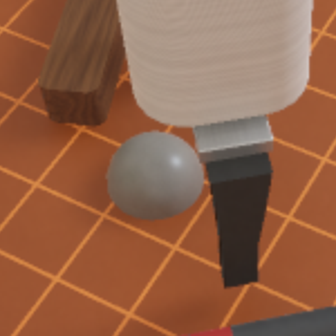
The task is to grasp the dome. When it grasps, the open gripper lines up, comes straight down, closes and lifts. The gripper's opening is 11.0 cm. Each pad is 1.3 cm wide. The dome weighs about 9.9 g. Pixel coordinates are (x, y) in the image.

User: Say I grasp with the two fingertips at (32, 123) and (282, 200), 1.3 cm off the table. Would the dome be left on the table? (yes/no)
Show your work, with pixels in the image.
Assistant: Way in: clear.
The fingers overlap it by 0.7 cm from their tips.
They meet a corner or a slope.
That's too steep for friction to hold.
Answer: yes
